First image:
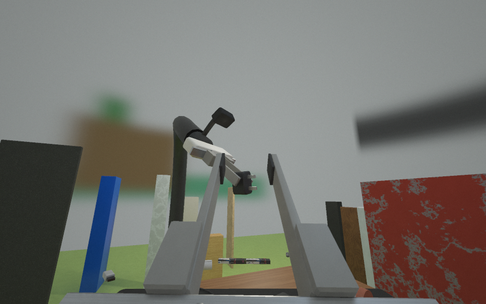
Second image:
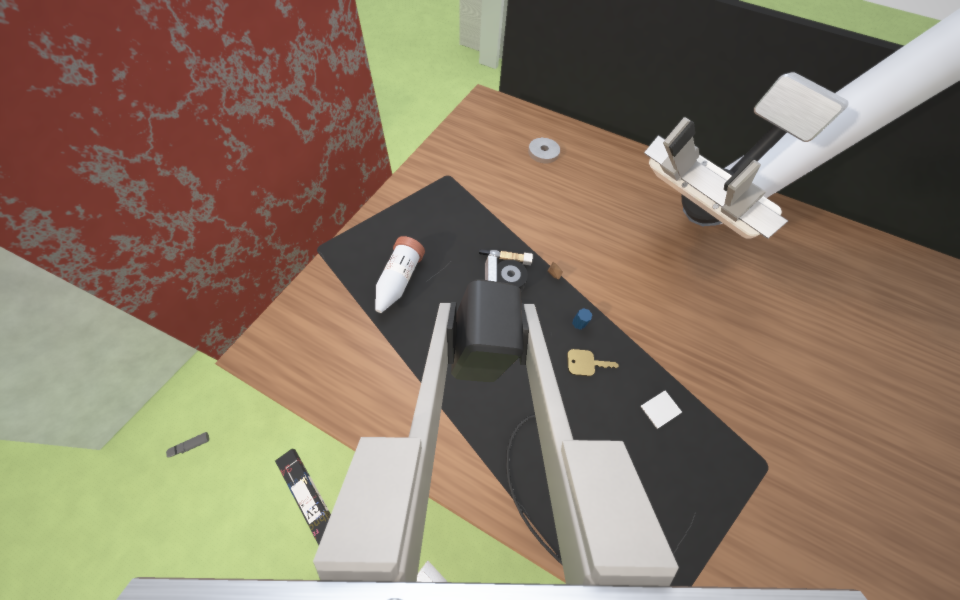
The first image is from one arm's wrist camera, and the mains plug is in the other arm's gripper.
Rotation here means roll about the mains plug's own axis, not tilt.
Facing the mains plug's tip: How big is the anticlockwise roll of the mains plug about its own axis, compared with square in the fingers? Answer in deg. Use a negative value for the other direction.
+13
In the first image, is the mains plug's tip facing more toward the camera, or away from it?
Toward
